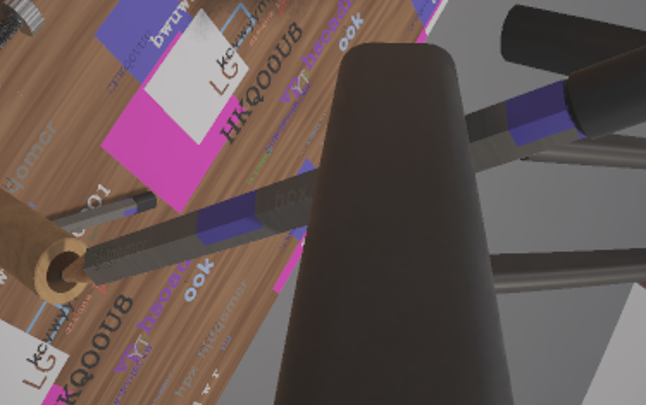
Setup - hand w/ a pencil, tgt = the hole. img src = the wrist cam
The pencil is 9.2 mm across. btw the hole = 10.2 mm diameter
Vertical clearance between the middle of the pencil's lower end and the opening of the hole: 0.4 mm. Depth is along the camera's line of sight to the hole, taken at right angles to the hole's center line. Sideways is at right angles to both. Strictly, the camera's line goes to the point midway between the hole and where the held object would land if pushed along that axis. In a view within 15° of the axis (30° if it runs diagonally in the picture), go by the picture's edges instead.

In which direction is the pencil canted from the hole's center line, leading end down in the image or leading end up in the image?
Down
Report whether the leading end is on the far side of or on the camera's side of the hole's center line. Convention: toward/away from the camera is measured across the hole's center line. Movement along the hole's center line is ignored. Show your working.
Leading end at (56, 278), hole at (65, 272)
Gap along the axis ≈ 0.4 mm
Pushed straight in, it lands at (55, 277)
Its miss has a component of 4.7 px towards the camera
Scale that way ≈ 3.34 px/mm
Offset = 4.7 / 3.34 = 1.4 mm
So: Camera's side
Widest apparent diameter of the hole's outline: 44 px
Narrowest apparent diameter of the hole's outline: 34 px
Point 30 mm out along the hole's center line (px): (148, 328)
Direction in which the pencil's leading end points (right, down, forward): [-0.82, 0.32, 0.47]
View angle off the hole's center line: 42°
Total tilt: 32°
